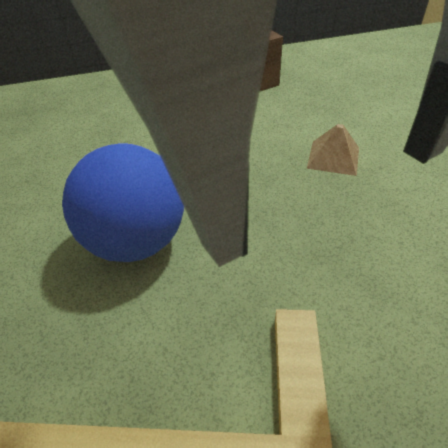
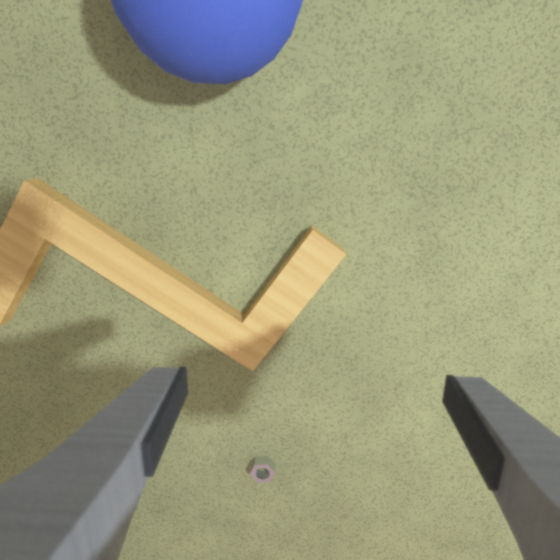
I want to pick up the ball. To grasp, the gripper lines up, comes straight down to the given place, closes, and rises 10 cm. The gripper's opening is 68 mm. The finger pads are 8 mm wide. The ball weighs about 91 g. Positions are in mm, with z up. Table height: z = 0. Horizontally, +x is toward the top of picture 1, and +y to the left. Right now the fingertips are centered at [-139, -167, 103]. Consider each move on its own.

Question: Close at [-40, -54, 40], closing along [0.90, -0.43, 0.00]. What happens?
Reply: A finger catches its edge, and pushes it aside.

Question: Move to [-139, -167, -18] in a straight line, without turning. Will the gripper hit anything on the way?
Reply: Yes

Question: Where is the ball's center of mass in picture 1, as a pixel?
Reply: [125, 203]

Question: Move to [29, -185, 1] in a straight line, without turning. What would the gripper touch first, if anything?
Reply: The wooden pyramid
